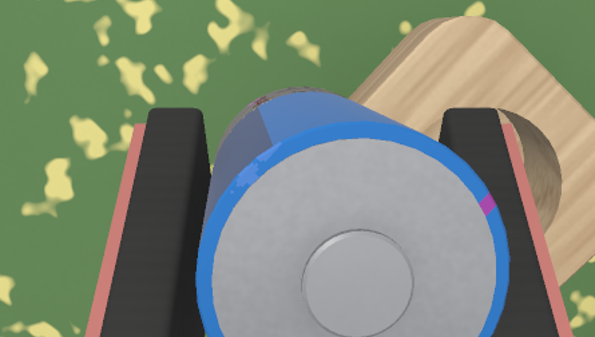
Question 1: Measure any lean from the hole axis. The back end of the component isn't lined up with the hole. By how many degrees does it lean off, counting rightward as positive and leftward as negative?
+5°
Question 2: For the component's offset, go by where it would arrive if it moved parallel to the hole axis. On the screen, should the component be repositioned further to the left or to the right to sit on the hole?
It should be repositioned further to the right.
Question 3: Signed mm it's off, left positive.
29.6 mm
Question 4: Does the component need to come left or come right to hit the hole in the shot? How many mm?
Right, 29.6 mm
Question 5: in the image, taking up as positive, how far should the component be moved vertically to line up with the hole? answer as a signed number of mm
-5.3 mm
